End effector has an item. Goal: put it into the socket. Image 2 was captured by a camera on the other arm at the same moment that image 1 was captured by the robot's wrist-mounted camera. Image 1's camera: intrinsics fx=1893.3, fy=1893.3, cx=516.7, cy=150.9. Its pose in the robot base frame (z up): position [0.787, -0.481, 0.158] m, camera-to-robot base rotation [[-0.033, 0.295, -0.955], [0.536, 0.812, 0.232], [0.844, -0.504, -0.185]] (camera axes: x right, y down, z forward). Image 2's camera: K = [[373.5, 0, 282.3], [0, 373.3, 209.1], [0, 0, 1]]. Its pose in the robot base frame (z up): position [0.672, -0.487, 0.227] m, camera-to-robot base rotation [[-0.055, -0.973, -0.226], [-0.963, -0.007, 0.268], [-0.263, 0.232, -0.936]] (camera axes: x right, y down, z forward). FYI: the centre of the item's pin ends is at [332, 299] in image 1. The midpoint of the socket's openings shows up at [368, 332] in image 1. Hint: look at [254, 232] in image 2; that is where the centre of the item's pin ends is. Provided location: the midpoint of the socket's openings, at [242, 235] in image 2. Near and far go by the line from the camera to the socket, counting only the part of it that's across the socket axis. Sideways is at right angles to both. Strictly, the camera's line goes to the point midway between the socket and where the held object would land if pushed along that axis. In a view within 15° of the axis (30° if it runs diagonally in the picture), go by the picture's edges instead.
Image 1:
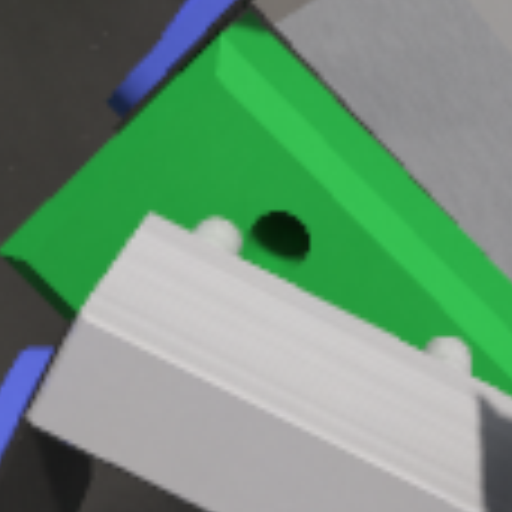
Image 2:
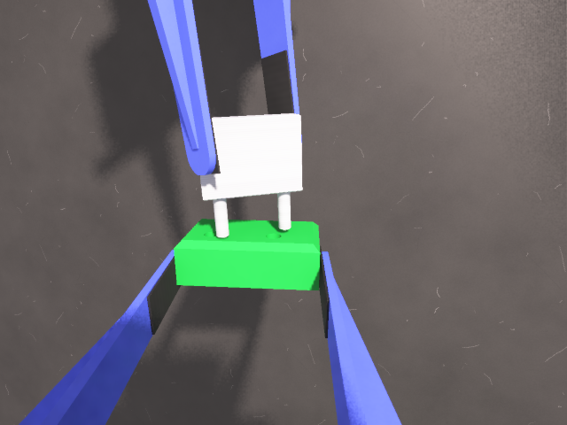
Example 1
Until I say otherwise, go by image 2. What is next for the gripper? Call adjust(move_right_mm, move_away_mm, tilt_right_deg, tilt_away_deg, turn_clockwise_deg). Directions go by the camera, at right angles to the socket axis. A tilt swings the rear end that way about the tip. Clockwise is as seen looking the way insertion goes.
adjust(-4.3, 0.8, 2, 1, 18)
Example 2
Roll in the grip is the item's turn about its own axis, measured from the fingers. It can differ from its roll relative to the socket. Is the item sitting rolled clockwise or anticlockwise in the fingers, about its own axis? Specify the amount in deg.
Clockwise, 29°
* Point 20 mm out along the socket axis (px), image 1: [338, 412]
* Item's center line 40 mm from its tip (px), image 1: [279, 481]
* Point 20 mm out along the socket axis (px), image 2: [240, 180]
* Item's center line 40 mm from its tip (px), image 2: [247, 116]
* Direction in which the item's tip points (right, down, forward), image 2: [0.04, 0.95, 0.31]
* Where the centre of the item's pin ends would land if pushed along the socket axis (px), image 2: [254, 235]
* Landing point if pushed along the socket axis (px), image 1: [334, 296]
